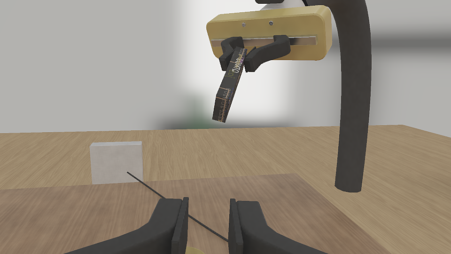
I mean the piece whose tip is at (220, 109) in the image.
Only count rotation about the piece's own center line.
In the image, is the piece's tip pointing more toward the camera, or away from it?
Toward
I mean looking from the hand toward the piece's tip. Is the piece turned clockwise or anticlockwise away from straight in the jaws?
Anticlockwise
